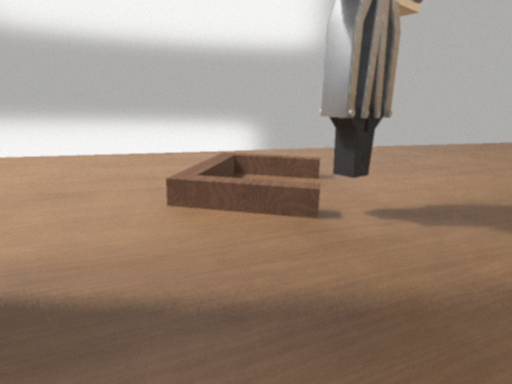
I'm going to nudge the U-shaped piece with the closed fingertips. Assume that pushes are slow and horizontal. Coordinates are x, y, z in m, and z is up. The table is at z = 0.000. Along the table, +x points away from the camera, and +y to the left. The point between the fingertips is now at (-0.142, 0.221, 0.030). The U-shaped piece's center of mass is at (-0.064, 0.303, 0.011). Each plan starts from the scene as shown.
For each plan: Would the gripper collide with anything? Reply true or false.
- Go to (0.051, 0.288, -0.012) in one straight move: true
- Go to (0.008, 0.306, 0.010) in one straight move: true
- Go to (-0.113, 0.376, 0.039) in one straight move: false
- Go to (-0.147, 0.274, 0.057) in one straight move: false
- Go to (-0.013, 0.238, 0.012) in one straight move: true
